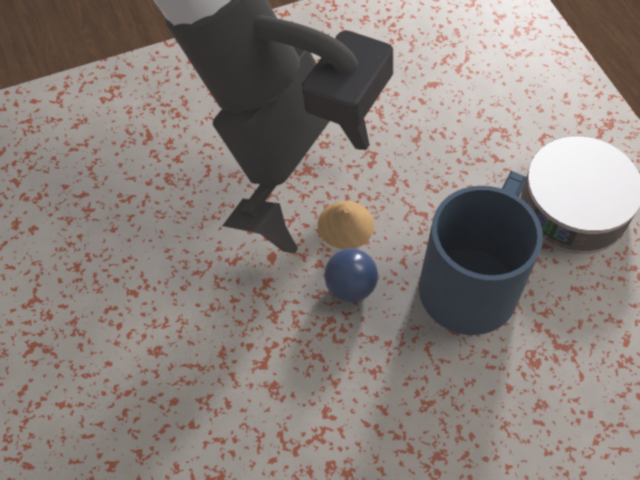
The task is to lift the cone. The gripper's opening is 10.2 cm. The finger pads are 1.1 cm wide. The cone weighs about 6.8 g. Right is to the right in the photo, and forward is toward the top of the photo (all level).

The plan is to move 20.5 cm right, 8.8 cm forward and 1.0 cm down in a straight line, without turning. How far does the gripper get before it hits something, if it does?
About 19.3 cm
